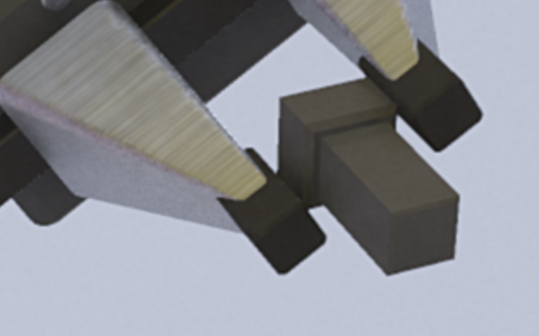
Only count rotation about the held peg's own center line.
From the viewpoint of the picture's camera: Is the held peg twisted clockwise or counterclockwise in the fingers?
Clockwise
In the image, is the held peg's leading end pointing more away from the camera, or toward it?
Toward
